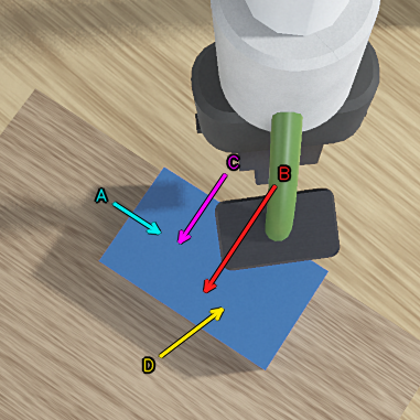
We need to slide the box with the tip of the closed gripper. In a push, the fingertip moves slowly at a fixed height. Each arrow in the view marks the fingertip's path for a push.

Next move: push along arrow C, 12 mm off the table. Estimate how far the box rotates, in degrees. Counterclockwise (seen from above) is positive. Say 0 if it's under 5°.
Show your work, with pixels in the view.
The push goes from (224, 175) to (180, 241).
In the view, it goes mostly down.
The center of mass is at (215, 270).
The push's line passes left of the center of mass.
Pushing down, left of the center of mass, turns it counterclockwise.
Answer: 31
